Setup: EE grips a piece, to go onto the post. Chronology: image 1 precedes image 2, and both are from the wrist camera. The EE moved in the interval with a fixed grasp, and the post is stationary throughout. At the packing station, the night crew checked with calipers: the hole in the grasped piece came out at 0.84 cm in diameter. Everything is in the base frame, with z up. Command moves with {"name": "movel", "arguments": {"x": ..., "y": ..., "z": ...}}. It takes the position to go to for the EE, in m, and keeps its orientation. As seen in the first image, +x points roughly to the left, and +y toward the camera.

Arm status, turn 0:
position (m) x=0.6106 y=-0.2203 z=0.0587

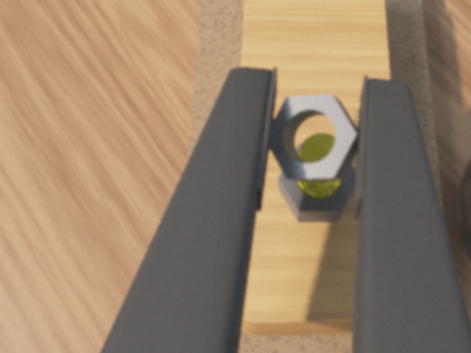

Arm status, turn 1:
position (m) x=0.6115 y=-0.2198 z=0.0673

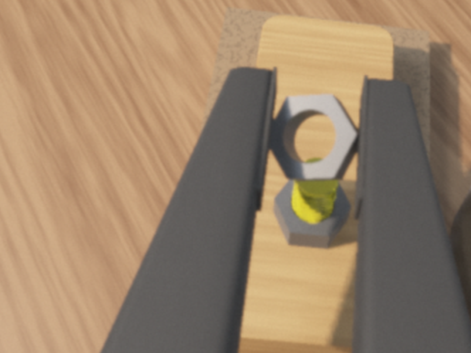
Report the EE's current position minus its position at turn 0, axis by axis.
x=0.0009 y=0.0005 z=0.0086
